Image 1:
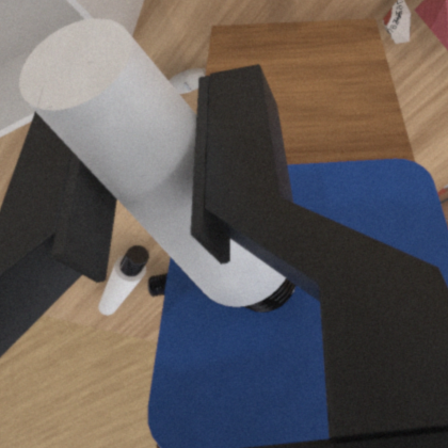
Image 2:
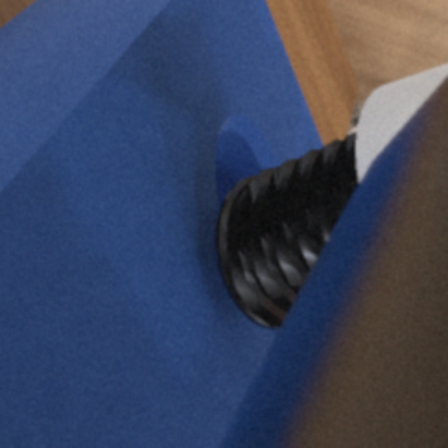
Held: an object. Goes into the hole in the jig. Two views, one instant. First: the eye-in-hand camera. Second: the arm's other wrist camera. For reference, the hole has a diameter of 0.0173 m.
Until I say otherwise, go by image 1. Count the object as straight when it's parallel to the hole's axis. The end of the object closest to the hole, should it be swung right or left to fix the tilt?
It should be swung left.

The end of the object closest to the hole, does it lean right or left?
It leans right.

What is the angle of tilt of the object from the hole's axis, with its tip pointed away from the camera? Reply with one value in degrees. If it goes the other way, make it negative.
11

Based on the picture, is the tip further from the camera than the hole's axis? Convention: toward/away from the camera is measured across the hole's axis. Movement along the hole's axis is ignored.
No

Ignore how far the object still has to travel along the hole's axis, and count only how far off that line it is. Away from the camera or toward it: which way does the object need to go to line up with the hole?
away

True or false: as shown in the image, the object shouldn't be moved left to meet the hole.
True
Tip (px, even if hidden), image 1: x=266, y=280
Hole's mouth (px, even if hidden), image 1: x=269, y=247
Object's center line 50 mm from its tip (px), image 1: x=182, y=184
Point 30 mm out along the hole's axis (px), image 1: x=259, y=169
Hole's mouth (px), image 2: x=255, y=200
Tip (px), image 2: x=266, y=251
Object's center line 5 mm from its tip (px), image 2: x=308, y=234
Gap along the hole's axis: 0.0039 m
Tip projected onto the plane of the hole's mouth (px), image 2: x=227, y=264
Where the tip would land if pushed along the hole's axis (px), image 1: x=267, y=288

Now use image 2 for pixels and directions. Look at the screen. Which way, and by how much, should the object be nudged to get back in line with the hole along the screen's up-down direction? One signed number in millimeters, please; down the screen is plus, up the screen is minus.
-5.5 mm
